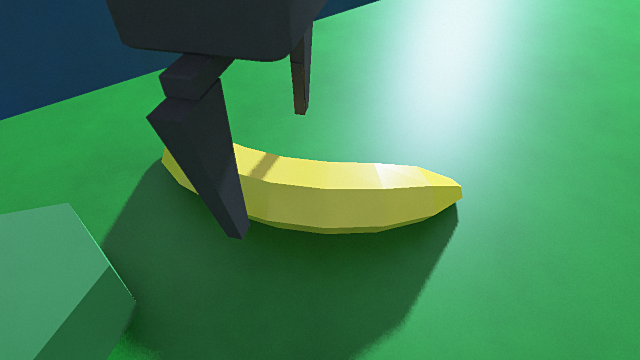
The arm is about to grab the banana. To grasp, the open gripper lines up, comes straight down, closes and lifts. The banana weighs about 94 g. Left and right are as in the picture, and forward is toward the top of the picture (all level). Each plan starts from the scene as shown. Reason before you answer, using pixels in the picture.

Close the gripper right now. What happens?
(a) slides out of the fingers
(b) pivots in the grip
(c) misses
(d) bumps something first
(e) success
Open fingertips: (243, 225) and (299, 114)
Their height above the table: 34 mm
Way in: clear.
Between the pads: nothing. They close 4 mm short of it.
Answer: c

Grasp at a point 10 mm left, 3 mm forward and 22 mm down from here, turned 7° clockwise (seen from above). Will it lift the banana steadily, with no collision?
Open fingertips: (217, 251) and (291, 148)
Their height above the table: 12 mm
Way in: clear.
The fingers overlap it by 18 mm from their tips.
Width at the pads: 33 mm
Once gripped, the pads press on it head-on.
Weight: about 94 g
Center of mass: (286, 183), 13 mm horizontally from the middle of where it's gripped
The pads can hold that.
Answer: Yes.

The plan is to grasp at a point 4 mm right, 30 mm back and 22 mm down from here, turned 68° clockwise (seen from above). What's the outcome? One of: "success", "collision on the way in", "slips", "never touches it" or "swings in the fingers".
Open fingertips: (193, 260) and (370, 238)
Their height above the table: 12 mm
Way in: clear.
Between the pads: nothing. They close 2 mm to the side of it.
Answer: never touches it

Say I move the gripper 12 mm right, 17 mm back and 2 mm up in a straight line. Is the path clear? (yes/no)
Path of the gripper's tip: (276, 161) to (301, 184)
Height above the table: 34 mm to 36 mm
Nothing is in the way.
Answer: yes

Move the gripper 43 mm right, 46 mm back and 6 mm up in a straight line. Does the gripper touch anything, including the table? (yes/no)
Path of the gripper's tip: (276, 161) to (392, 236)
Height above the table: 34 mm to 41 mm
Nothing is in the way.
Answer: no

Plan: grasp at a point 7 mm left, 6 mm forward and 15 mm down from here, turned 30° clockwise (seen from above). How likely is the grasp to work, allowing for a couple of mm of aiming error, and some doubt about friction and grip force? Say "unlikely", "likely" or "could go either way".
Open fingertips: (198, 220) and (319, 143)
Their height above the table: 19 mm
Way in: clear.
The fingers overlap it by 11 mm from their tips.
They meet a corner or a slope.
That's too steep for friction to hold.
Answer: unlikely
